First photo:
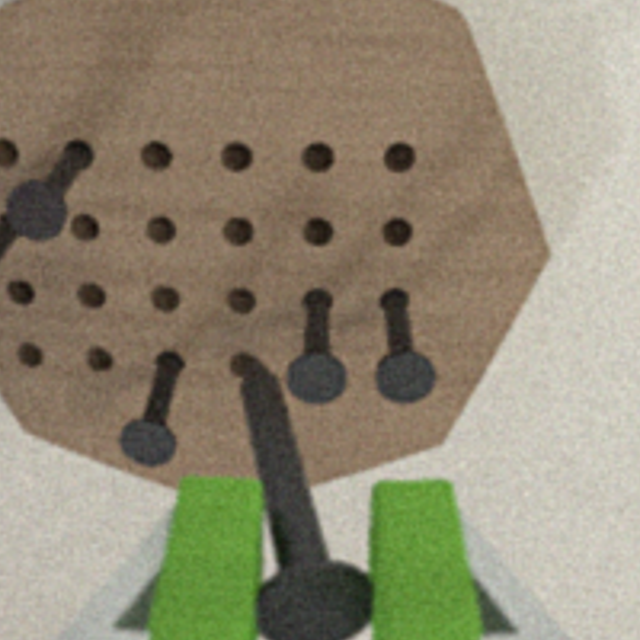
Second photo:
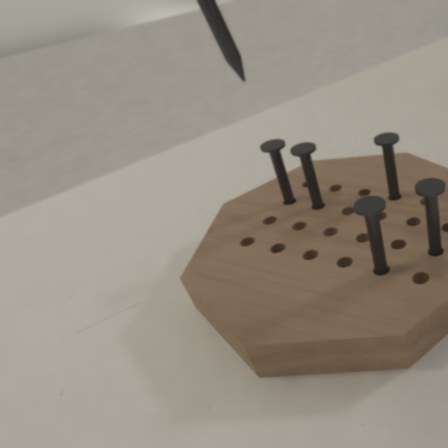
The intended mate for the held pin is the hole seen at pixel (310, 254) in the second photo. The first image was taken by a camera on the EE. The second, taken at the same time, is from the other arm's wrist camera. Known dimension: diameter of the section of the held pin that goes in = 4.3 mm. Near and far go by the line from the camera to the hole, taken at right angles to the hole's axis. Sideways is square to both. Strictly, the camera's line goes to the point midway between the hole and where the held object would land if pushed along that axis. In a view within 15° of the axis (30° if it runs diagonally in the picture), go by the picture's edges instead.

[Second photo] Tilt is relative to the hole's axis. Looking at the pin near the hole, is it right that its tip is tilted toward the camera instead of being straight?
Yes
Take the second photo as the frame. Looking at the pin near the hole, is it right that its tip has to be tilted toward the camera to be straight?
No
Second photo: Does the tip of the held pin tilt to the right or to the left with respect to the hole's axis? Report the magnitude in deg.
Right, 8°
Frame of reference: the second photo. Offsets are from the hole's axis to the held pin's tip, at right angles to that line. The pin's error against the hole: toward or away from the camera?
Away
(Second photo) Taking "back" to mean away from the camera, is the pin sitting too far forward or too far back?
too far back
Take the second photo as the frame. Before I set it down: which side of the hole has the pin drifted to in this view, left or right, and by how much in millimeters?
Left, 3.5 millimeters
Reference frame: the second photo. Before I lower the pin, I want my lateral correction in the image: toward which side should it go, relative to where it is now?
The right.
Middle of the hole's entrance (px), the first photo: (236, 157)
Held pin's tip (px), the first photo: (252, 356)
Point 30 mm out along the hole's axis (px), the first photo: (216, 230)
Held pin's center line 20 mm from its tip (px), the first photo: (279, 467)
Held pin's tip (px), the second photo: (244, 81)
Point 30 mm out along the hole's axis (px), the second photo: (287, 179)
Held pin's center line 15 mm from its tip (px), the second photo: (217, 25)
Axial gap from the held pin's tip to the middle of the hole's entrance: 59.0 mm
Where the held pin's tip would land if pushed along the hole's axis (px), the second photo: (297, 247)
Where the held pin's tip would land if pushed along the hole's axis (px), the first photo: (278, 170)
